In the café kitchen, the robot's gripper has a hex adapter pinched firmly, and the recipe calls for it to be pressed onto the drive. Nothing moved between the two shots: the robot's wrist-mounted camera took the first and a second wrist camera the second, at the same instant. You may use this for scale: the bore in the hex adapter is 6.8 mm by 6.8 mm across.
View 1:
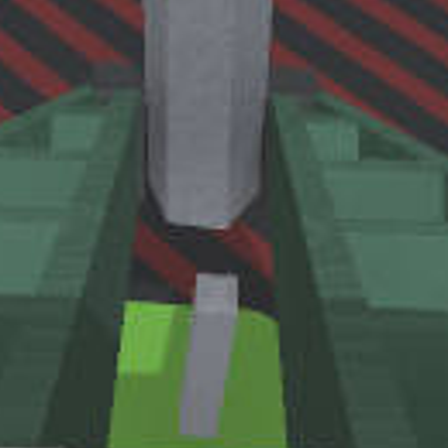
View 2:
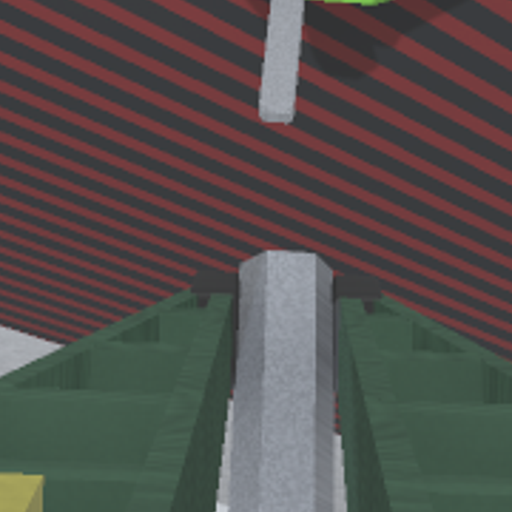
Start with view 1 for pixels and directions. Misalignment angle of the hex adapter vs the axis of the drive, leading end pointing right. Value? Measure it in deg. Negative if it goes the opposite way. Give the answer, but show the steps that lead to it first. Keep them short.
Leading end at (203, 184)
30 mm back along its center line: (206, 41)
If it were straight, that would be at (222, 42)
The difference has a component of 15.8 px left
At about 7.98 px/mm, that's 15.8 / 7.98 = 2.0 mm
Its tail end leans asin(2.0 / 30) = 4° that way, so its leading end points right
Final answer: 4

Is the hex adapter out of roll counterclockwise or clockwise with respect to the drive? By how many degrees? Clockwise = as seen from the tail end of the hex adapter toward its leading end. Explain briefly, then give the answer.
Across its leading end, its midline runs from (157, 199) to (248, 169)
Matched to the drive, that would run from (154, 182) to (252, 185)
So it's rolled about 23° counterclockwise
Final answer: 23 deg counterclockwise

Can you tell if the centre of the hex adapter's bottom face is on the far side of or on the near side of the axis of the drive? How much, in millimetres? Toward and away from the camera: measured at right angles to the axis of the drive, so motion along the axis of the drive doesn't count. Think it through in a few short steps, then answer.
View 1: leading end at (203, 184), drive at (218, 288)
View 2: leading end at (286, 266), drive at (275, 117)
Let g be the gap along the axis, d the offset away from view 1's camera, and s the offset to the right in view 1
s ≈ -4.3 mm
In view 1 it looks 12.9 mm out along the axis: 0.52 g + 0.85 d + 0.02 s = 12.9
In view 2 it looks 24.5 mm out along the axis: 0.88 g + 0.48 d - 0.03 s = 24.5
Solving: g = 29.1 mm, d = -2.5 mm
Final answer: 2.5 mm to the near side

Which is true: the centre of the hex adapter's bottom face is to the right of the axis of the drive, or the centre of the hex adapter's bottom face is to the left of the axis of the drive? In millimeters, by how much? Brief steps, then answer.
Leading end at (203, 184), drive at (218, 288)
Gap along the axis ≈ 29.1 mm
Pushed straight on, it lands at (188, 298)
Its miss has a component of 28.5 px left
Scale that way ≈ 6.59 px/mm
Offset = 28.5 / 6.59 = 4.3 mm
Final answer: 4.3 mm left
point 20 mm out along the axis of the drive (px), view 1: (230, 212)
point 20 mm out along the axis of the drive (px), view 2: (265, 218)
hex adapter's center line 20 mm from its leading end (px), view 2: (284, 387)
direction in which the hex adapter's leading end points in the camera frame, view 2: [0.04, -0.82, 0.57]
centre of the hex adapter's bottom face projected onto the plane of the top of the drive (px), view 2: (300, 114)

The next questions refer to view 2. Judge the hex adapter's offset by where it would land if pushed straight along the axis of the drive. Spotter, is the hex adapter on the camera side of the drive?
Yes
